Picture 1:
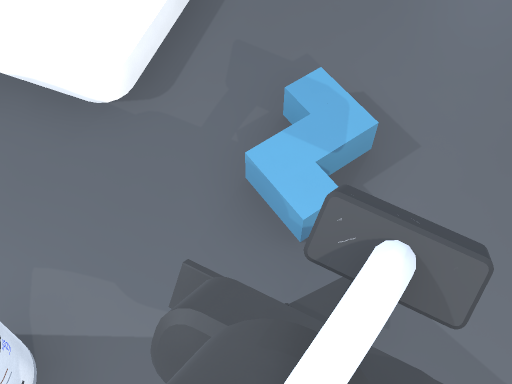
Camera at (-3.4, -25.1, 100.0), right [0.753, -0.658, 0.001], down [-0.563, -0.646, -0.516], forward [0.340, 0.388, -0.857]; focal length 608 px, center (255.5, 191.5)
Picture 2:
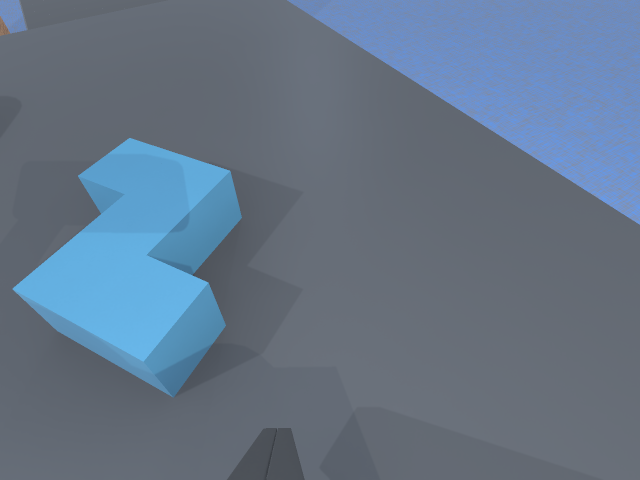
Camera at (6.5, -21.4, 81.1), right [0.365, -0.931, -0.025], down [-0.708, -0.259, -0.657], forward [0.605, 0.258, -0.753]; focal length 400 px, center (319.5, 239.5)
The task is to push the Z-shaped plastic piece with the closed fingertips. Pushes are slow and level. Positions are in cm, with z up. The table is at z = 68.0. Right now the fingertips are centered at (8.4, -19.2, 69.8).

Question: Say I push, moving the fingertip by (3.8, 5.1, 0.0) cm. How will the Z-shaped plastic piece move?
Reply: It slides along with almost no turn.
